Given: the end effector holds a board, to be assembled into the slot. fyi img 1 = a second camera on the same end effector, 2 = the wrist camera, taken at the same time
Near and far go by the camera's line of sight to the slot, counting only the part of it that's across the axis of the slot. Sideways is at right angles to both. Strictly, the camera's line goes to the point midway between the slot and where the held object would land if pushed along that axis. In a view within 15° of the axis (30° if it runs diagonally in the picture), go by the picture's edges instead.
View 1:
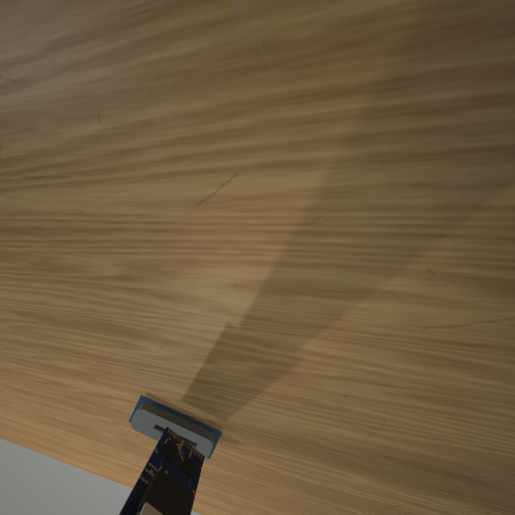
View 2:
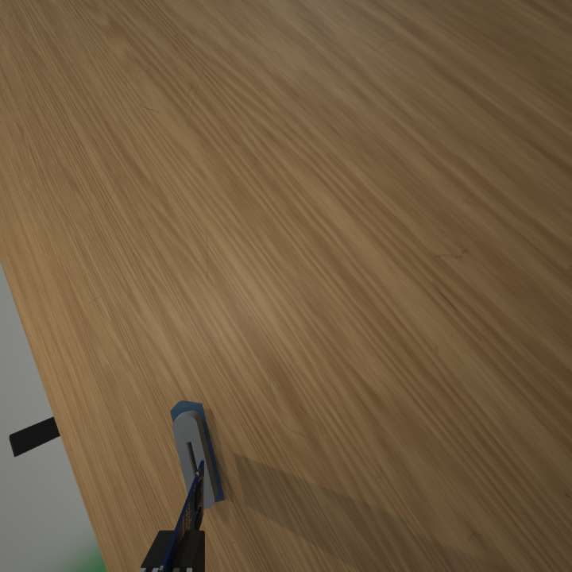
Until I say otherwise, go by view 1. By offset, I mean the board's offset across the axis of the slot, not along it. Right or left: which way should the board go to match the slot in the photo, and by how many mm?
Left, 7.1 mm
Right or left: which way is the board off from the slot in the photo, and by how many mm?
Right, 7.1 mm
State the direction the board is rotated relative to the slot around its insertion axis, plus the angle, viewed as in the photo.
clockwise, 13°
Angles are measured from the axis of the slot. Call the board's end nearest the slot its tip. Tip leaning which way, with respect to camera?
Away from the camera.
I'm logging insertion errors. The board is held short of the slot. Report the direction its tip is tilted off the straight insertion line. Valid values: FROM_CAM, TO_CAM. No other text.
FROM_CAM
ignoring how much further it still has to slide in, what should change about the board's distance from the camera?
make it farther
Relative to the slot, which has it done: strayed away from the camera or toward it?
toward
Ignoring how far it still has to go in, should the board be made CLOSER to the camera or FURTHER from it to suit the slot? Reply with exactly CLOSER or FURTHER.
FURTHER
